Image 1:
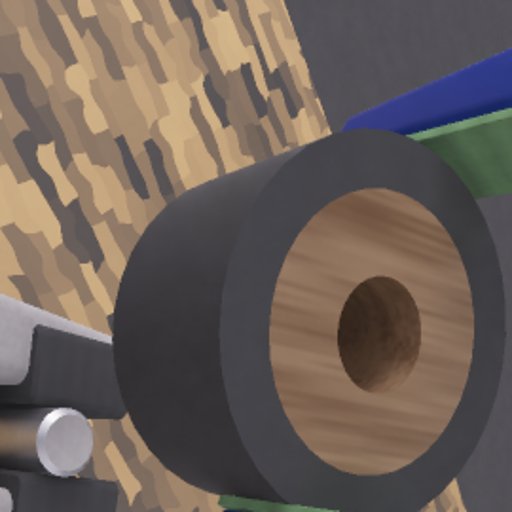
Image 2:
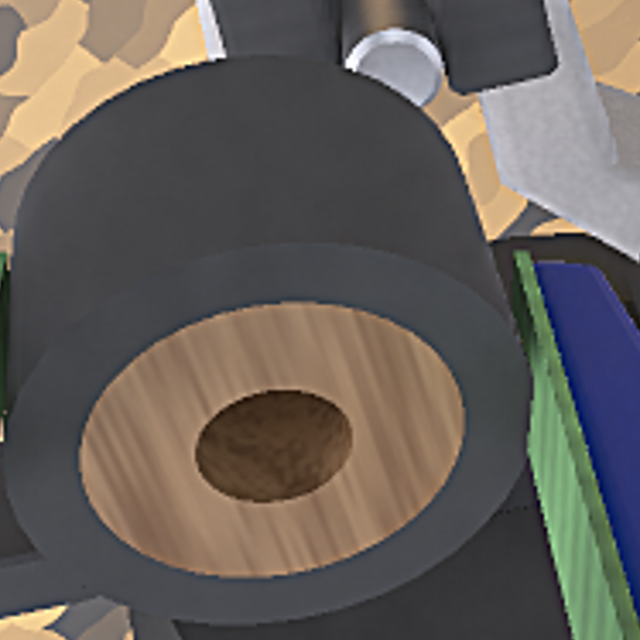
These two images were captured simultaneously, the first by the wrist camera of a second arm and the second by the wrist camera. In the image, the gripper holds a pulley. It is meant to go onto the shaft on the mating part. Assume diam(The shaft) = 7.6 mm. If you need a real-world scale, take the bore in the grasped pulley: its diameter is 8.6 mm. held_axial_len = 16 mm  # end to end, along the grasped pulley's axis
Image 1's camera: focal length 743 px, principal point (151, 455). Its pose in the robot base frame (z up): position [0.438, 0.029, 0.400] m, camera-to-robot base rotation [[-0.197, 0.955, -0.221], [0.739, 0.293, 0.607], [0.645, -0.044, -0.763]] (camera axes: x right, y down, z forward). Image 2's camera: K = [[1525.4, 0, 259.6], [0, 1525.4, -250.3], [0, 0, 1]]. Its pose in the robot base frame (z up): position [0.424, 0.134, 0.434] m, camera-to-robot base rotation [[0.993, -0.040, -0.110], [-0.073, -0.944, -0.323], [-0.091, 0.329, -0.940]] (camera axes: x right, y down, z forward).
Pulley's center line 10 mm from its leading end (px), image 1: (323, 338)
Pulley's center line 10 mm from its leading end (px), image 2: (261, 358)
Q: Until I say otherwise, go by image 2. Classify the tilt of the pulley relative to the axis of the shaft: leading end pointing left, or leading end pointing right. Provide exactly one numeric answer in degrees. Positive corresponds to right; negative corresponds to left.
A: -6
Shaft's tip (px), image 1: (69, 442)
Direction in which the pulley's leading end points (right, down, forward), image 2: [-0.11, -0.43, 0.89]
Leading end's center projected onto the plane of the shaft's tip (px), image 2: (246, 64)
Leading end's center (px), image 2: (243, 233)
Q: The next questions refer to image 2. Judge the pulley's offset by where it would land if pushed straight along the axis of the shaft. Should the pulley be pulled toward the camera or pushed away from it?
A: pushed
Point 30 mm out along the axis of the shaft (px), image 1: (279, 457)
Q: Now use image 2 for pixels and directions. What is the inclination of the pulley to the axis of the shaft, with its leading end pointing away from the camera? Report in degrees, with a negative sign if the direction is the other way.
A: -9
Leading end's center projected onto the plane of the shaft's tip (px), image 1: (110, 353)
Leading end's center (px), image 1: (248, 341)
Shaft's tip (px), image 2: (395, 78)
